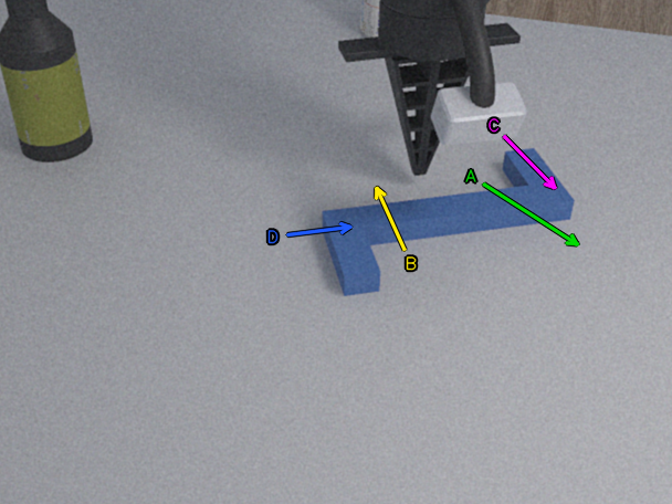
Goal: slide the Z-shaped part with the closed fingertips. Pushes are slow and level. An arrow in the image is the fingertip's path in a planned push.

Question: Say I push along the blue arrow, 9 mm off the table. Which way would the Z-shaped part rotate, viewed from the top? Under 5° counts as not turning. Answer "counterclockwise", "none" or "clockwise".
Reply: none
